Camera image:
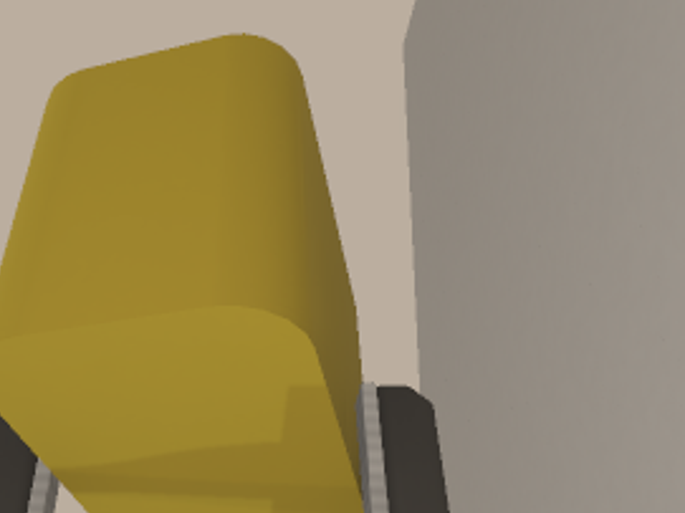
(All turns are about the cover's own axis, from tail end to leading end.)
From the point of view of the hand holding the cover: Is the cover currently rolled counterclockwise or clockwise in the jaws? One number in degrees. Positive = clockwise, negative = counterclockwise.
-16.3
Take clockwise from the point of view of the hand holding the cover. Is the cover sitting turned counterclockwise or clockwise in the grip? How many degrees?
Counterclockwise, 16.3 degrees
